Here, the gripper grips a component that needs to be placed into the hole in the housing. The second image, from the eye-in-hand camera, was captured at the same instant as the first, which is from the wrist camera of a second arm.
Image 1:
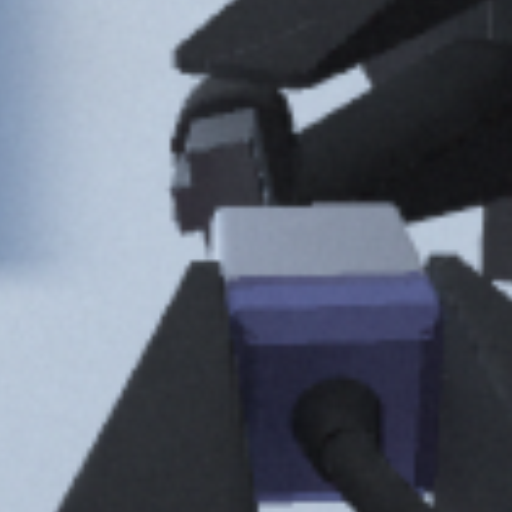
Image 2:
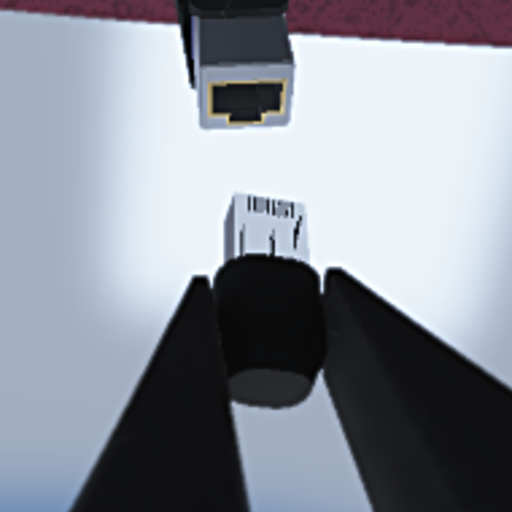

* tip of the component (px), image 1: (229, 201)
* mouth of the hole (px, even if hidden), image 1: (303, 293)
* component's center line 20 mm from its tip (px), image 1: (237, 155)
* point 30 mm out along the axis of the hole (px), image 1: (274, 181)
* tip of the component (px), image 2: (264, 210)
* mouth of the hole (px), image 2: (246, 98)
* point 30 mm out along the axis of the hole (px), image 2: (265, 236)
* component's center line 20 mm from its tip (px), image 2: (267, 307)
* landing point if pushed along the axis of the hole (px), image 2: (251, 119)
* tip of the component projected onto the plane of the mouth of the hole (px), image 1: (243, 282)
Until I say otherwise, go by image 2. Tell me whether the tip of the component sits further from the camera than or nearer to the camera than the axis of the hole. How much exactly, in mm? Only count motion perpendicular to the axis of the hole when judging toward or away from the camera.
5.2 mm further
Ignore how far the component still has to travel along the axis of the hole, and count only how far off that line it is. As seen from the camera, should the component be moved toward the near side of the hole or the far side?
near
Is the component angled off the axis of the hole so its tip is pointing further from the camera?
yes
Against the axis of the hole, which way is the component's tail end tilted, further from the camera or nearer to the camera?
nearer
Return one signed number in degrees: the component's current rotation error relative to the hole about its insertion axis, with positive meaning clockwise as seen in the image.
13
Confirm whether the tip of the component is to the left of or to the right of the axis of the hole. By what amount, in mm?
0.4 mm right
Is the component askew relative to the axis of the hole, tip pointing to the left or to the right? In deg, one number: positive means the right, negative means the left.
4
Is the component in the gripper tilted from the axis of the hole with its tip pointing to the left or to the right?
right
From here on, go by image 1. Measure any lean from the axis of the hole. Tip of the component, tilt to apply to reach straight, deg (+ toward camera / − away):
-6°
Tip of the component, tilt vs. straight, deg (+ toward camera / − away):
6°
